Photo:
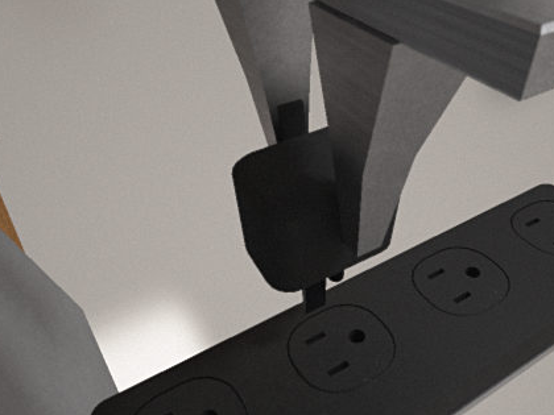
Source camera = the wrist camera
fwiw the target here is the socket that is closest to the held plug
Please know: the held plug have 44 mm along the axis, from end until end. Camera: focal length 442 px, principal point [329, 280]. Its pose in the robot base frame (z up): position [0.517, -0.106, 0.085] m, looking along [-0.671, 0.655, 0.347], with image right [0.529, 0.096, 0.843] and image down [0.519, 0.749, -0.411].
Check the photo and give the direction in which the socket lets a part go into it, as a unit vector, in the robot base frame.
[-0.13, 0.99, 0.00]
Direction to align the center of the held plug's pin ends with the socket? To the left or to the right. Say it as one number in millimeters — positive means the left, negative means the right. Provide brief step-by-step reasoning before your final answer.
Tip at [318, 284], socket at [340, 345]
Gap along the axis ≈ 16.7 mm
Pushed straight in, it lands at [320, 320]
Its miss has a component of 19.2 px to the left
Scale that way ≈ 3.25 px/mm
Offset = 19.2 / 3.25 = 5.9 mm
=> -5.9
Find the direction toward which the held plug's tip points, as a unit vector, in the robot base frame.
[-0.24, 0.97, 0.01]
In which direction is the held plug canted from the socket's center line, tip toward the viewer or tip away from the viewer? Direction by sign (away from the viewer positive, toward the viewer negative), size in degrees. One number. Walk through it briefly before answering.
If it were straight, the held plug would be seen about 42° from end-on
It's seen about 36° from end-on
Its rear end leans 42 - 36 = 6° toward the viewer, so its tip points away from the viewer
=> 6
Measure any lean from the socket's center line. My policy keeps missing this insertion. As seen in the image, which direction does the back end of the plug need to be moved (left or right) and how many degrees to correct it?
Left, 3 degrees
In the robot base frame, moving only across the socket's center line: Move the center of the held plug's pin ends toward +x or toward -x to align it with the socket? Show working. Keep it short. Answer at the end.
Move to the right ≈ 5.9 mm, along [0.51, 0.07, 0.86]
Move away from the viewer ≈ -9.6 mm, along [-0.85, -0.11, 0.51]
x: 5.9 × 0.51 + -9.6 × -0.85 = 11.2 mm
=> +x
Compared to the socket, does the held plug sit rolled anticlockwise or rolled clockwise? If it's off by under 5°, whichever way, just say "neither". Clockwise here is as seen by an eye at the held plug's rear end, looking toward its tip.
neither
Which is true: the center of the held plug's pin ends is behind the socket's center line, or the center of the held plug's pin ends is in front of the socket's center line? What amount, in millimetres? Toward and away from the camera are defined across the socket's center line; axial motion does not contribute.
9.6 mm behind
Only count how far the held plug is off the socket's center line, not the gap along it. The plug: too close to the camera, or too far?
Too far
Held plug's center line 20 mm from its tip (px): [319, 238]
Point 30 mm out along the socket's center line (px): [340, 277]
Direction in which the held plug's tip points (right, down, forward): [-0.03, 0.60, 0.80]
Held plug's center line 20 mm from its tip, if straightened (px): [314, 232]
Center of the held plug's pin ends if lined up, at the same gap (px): [340, 310]
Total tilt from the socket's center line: 7°
